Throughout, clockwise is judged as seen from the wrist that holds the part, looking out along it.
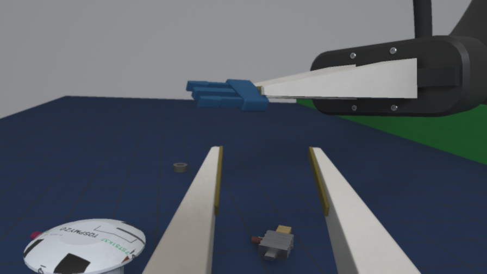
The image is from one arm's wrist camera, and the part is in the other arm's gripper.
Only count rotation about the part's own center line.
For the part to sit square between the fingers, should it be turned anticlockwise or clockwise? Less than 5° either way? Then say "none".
Clockwise
